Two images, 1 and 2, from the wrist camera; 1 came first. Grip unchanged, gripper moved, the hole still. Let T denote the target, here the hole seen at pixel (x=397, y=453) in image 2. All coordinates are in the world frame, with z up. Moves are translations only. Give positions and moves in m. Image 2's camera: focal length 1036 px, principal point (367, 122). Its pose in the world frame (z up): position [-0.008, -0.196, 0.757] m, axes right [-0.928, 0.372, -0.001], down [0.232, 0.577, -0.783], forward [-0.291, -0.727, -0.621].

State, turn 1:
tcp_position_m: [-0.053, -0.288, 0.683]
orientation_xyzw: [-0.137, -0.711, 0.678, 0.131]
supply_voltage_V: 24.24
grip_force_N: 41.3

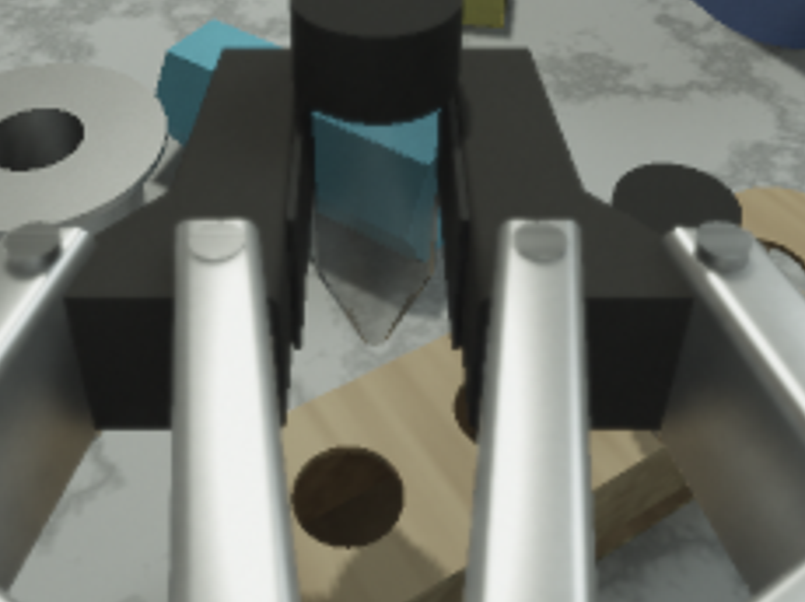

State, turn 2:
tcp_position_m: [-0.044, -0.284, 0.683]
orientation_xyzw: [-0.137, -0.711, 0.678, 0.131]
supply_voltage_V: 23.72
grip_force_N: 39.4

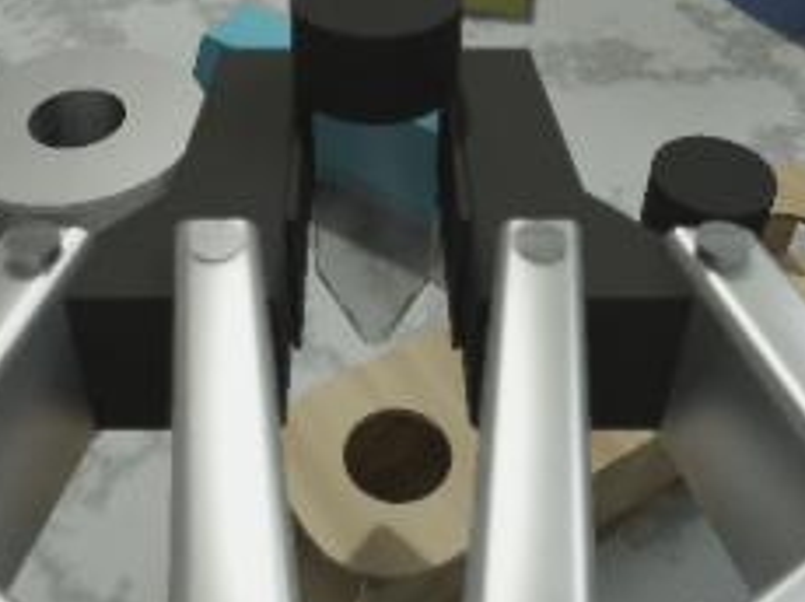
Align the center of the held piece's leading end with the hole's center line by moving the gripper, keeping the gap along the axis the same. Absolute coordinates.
[-0.046, -0.280, 0.683]
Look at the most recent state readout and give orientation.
[-0.137, -0.711, 0.678, 0.131]
